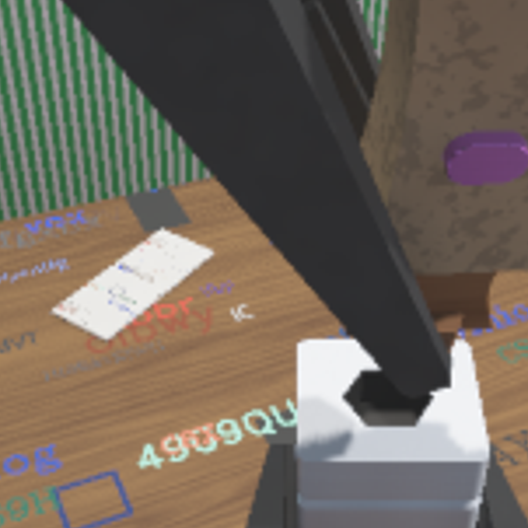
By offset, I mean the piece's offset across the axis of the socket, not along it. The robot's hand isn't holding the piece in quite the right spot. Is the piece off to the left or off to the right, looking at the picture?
It's off to the right.

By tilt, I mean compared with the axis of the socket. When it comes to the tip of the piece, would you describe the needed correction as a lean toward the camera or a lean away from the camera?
Toward

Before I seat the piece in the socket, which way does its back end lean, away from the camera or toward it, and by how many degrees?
Toward the camera, by 13 degrees.

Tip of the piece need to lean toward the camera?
Yes

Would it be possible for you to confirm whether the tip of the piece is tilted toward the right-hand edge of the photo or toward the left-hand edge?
It is tilted toward the left-hand edge.

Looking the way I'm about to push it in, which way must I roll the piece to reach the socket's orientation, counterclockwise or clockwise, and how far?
Clockwise, 6°.

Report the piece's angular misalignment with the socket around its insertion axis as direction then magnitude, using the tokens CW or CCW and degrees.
CCW 6

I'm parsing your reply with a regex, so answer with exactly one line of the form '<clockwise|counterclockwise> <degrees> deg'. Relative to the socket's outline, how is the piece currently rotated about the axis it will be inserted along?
counterclockwise 6 deg

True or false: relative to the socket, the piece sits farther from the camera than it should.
False

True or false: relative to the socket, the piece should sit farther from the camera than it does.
True
